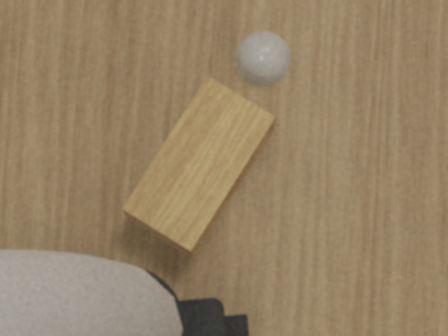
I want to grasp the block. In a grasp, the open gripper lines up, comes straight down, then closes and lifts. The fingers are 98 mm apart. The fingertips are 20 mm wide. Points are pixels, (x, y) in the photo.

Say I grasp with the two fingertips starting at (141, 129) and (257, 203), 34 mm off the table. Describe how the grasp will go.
It's held firmly, and lifts cleanly.
